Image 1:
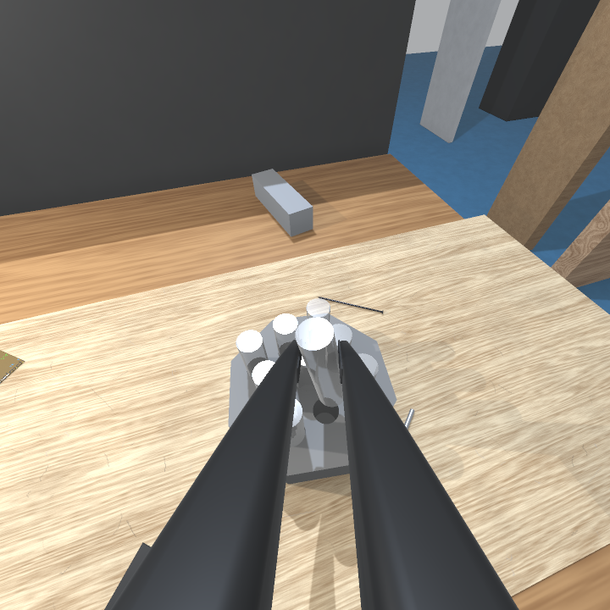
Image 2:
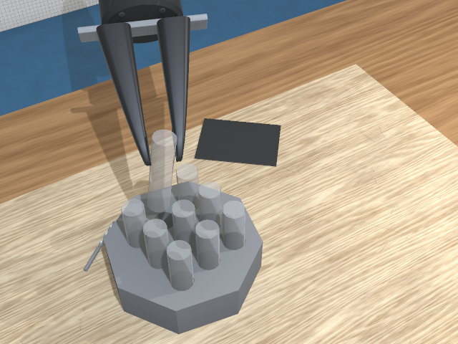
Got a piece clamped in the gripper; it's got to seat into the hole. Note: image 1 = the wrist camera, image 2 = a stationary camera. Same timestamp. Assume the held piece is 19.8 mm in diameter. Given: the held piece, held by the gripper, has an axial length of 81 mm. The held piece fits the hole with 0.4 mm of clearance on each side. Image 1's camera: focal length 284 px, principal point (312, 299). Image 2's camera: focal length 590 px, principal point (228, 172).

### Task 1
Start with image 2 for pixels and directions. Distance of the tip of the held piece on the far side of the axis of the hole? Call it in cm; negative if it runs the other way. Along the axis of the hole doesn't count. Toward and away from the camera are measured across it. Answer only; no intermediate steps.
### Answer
-0.3
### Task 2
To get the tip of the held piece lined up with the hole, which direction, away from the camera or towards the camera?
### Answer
away
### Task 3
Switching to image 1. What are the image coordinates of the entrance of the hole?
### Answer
(325, 410)
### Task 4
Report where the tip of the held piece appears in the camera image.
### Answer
(332, 393)
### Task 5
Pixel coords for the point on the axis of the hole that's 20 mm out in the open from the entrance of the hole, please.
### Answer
(326, 401)
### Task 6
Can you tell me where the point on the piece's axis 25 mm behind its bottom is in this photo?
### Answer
(327, 379)
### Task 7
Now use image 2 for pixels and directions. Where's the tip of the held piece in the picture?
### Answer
(158, 204)
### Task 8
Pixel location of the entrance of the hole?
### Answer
(164, 220)
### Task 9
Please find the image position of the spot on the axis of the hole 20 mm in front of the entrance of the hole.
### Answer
(162, 206)
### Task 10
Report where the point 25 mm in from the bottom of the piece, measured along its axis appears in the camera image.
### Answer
(160, 185)
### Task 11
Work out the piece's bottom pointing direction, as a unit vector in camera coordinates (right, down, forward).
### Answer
[-0.15, 0.70, 0.70]
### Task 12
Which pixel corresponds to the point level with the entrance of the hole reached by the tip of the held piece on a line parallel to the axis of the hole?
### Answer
(160, 223)
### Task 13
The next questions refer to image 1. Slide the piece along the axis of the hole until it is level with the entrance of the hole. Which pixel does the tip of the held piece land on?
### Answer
(330, 406)
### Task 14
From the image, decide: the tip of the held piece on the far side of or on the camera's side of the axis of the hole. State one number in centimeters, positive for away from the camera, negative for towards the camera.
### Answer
+0.3
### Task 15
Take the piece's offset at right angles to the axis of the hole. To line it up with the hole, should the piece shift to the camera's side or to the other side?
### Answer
the camera's side
